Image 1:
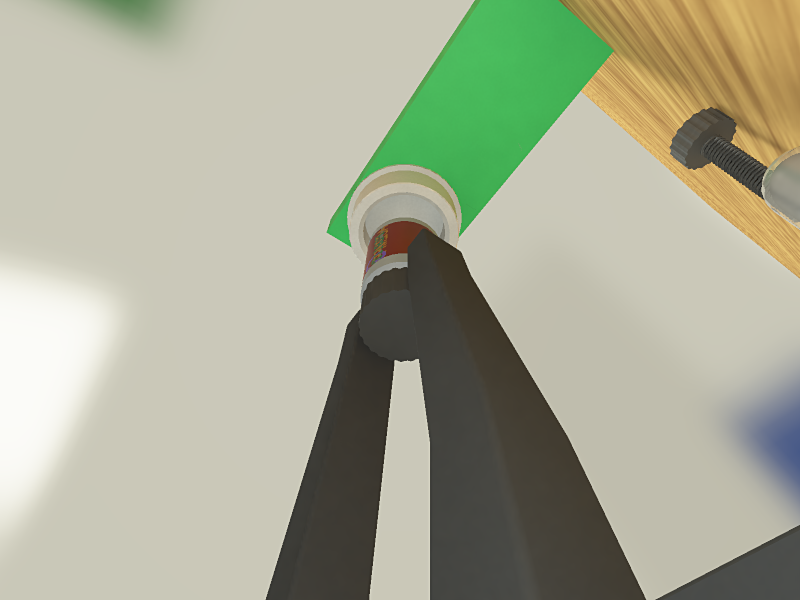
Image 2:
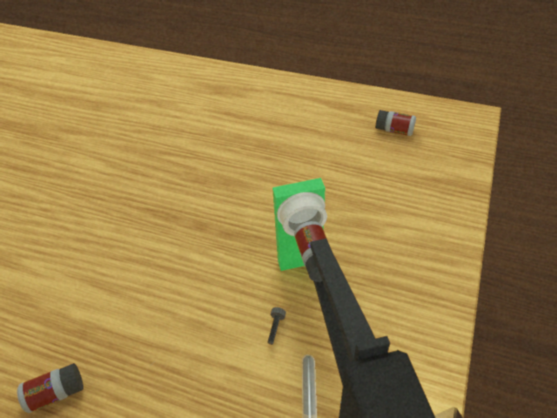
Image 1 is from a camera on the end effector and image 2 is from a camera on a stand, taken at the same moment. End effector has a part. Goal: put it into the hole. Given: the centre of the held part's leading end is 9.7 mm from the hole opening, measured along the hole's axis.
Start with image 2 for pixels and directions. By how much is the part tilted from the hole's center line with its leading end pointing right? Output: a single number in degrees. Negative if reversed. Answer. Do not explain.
0
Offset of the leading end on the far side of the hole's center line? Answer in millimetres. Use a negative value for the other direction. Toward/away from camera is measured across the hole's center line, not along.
-0.2
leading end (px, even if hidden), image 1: (404,248)
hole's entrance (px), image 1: (404,235)
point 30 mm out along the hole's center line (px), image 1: (403,276)
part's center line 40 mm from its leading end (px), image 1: (403,312)
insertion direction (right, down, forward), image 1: [0.02, -0.55, 0.84]
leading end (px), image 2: (307,229)
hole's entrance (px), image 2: (305,221)
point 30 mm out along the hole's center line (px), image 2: (314,247)
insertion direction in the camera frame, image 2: [-0.23, -0.72, 0.65]
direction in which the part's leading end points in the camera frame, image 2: [-0.24, -0.72, 0.65]
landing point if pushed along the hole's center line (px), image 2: (304,221)
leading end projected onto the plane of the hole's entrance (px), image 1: (405,236)
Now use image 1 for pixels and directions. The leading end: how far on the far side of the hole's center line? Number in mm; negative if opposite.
0.4
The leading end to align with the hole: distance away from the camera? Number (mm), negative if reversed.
-0.4
